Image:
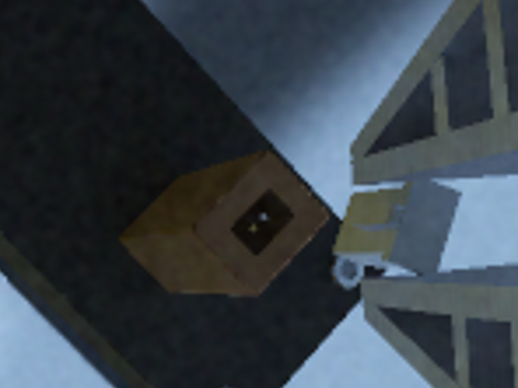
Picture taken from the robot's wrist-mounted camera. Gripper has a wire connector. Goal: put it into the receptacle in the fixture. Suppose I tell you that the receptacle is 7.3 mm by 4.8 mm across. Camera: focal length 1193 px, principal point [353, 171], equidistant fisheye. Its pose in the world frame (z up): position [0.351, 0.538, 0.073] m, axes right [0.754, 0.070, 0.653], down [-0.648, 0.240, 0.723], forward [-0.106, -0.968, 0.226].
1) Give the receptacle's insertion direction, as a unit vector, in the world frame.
[-0.46, -0.89, 0.00]
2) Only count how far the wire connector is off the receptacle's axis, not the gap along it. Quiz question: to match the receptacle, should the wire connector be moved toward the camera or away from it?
Toward it
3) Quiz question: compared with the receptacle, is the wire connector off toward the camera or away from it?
Away from it
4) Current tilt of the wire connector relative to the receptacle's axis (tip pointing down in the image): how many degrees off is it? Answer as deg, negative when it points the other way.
-1
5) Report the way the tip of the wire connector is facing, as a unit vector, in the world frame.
[-0.40, -0.92, 0.04]
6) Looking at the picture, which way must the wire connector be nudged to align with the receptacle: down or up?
Up
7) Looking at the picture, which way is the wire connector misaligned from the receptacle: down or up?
Down
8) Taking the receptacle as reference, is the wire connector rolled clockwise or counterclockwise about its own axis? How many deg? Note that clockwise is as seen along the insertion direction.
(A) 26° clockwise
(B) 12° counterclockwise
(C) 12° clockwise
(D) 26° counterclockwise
D
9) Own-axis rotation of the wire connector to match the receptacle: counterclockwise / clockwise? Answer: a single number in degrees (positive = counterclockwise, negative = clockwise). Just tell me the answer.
-26
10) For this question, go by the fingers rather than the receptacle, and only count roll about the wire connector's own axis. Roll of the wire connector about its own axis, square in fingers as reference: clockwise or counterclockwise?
clockwise
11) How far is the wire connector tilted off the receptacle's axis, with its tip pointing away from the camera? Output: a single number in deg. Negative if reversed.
+5
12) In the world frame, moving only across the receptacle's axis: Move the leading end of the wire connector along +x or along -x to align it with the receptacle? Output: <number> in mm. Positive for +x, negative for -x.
-1.4
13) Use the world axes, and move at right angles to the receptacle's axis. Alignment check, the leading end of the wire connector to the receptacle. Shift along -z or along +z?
-z
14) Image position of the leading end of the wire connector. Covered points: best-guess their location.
[360, 229]
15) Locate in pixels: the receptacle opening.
[262, 222]
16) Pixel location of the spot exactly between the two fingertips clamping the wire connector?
[437, 225]
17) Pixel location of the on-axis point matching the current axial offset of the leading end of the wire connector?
[326, 213]
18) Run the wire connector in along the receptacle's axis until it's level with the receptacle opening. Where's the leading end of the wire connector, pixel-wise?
[293, 236]
